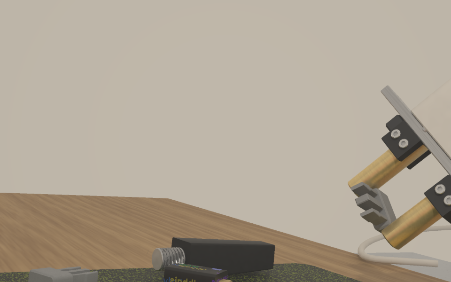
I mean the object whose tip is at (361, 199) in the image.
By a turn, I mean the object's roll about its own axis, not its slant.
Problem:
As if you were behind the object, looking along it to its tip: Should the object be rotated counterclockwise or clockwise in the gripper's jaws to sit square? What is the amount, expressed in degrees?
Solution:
Clockwise, 14°

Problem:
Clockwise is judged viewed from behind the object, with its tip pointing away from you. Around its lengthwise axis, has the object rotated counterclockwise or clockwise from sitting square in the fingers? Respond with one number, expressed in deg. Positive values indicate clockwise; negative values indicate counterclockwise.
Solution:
-14

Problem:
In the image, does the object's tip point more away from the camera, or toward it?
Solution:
Toward

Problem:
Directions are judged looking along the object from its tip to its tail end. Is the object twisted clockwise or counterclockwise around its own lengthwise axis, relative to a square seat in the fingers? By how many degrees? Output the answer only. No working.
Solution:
Clockwise, 14°
